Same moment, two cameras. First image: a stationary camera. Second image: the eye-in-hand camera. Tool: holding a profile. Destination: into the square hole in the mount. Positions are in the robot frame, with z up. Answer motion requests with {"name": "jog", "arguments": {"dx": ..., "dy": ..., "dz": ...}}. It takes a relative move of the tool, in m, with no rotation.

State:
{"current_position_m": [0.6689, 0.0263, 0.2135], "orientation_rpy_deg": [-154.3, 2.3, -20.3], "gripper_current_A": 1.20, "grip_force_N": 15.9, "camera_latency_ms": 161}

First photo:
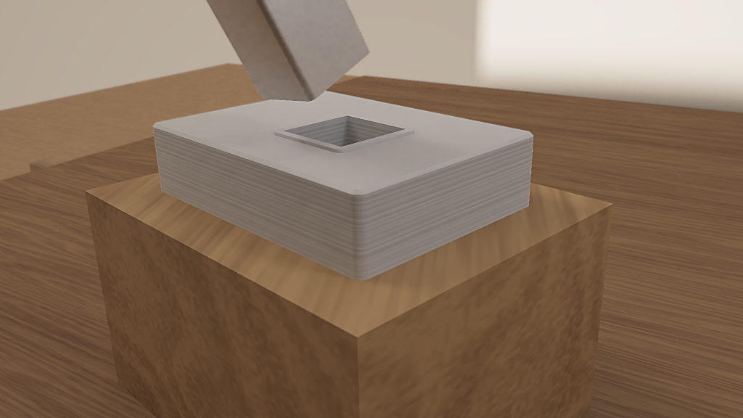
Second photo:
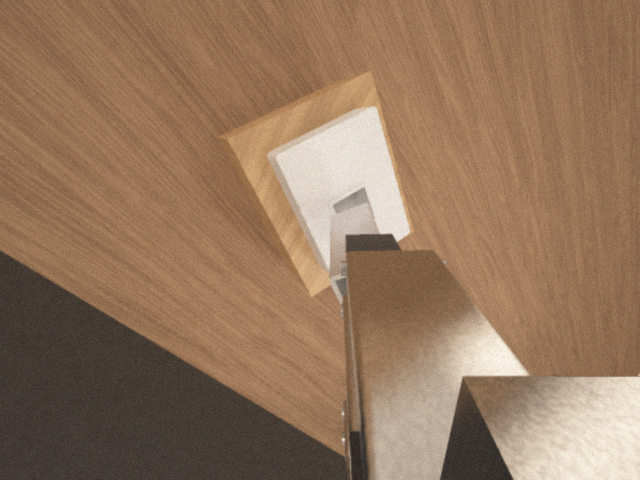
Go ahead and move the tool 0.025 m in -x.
{"name": "jog", "arguments": {"dx": -0.0250, "dy": 0.0000, "dz": 0.0000}}
